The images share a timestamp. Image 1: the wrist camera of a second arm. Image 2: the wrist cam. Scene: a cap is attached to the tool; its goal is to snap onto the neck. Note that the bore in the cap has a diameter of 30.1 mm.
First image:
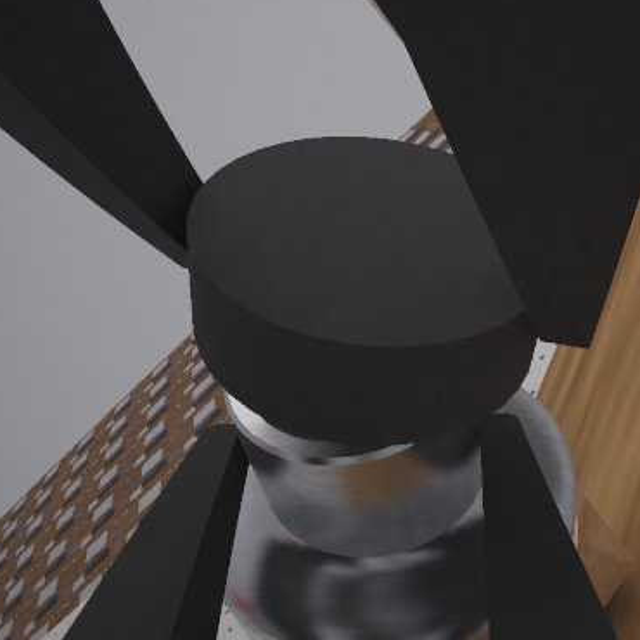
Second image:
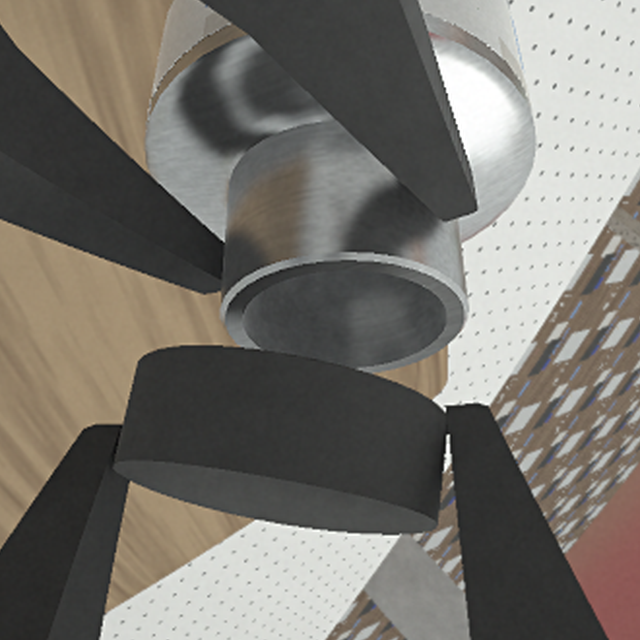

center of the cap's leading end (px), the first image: [364, 318]
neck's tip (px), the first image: [345, 361]
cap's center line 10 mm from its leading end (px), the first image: [372, 236]
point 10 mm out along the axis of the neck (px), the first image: [329, 294]
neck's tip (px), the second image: [345, 324]
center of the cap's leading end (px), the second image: [291, 400]
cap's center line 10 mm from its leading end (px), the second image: [276, 489]
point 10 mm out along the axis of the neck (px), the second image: [348, 402]
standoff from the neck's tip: 10.6 mm
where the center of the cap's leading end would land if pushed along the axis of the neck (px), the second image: [291, 315]
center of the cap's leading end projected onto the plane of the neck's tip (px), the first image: [381, 391]
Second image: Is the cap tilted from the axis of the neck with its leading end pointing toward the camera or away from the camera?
toward
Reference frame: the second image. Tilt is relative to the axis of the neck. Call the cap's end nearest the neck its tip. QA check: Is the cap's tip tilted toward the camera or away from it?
The tip is tilted 9° toward the camera.
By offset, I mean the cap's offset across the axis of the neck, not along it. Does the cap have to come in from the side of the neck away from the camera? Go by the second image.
No
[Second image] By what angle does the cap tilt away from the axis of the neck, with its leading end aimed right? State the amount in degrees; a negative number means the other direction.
10
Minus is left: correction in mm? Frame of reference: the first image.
-3.0 mm
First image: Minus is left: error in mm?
3.0 mm
